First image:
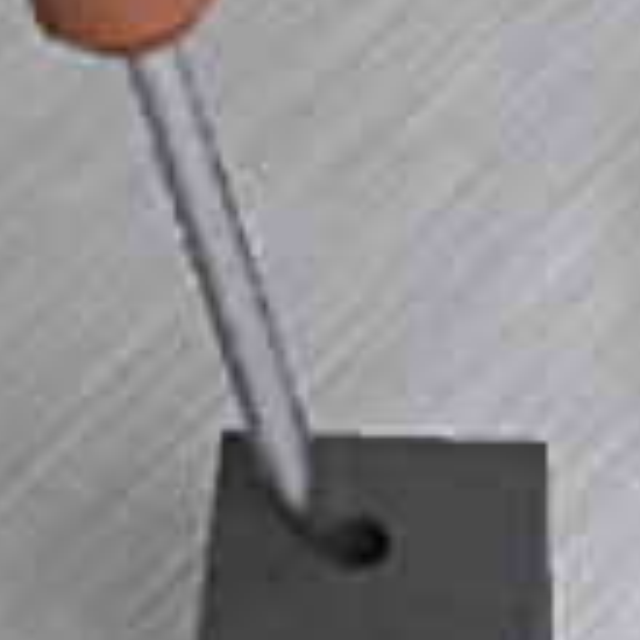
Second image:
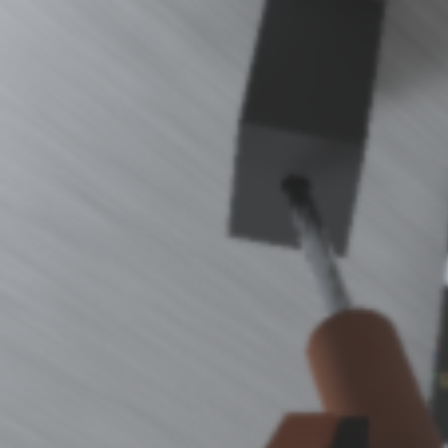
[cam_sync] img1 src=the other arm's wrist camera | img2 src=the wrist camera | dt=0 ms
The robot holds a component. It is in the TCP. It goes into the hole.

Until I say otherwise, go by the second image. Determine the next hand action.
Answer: Swing the component's back end 15° left and 14° away from the camera, pivoting on its tip. Move the component 1 mm right and 2 mm away from the camera. Then slide it straight in.
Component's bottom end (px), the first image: (319, 552)
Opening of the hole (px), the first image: (356, 542)
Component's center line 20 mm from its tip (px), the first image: (217, 248)
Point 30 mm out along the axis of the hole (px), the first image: (320, 177)
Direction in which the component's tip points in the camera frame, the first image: [0.21, 0.74, 0.64]
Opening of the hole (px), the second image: (296, 187)
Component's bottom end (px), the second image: (290, 174)
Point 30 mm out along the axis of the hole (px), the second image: (264, 372)
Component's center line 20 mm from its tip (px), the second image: (323, 266)
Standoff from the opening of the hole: 0 mm
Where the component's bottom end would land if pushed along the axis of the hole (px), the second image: (290, 173)
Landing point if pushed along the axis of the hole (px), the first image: (319, 554)
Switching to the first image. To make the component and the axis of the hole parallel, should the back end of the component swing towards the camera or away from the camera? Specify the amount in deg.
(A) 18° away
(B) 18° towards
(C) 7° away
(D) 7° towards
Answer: B
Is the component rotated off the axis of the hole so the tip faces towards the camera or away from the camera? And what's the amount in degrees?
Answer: Towards, 18°
